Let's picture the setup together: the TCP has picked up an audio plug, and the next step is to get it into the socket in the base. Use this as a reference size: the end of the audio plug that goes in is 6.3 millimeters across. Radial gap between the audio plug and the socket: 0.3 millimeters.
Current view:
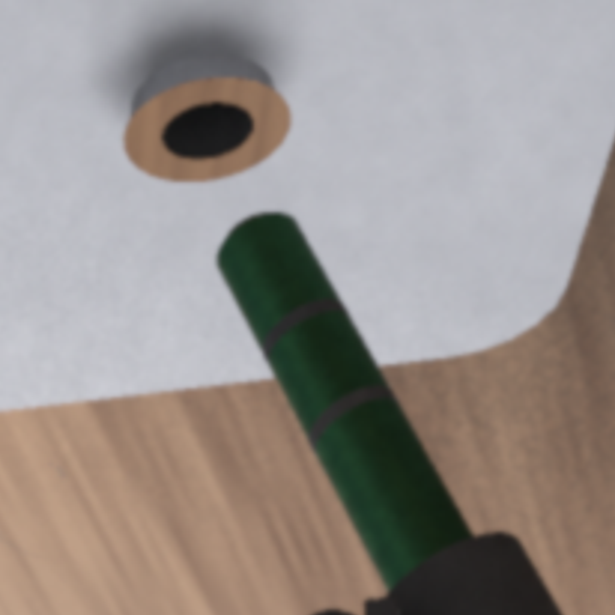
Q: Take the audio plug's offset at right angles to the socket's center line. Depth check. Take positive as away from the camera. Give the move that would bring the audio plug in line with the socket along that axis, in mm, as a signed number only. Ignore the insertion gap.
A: +3
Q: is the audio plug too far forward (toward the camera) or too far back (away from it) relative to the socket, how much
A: too far forward, 3 mm
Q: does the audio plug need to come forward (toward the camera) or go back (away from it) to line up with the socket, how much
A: back, 3 mm
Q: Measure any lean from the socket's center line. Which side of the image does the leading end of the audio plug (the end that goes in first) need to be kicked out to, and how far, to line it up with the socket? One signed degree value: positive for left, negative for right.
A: -16°
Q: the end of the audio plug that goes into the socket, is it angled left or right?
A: left
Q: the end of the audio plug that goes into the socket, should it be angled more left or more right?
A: right
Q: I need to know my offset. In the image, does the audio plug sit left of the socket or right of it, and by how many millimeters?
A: Right of it, 2 mm
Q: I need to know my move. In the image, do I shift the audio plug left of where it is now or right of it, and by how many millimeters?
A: Left of it, 2 mm
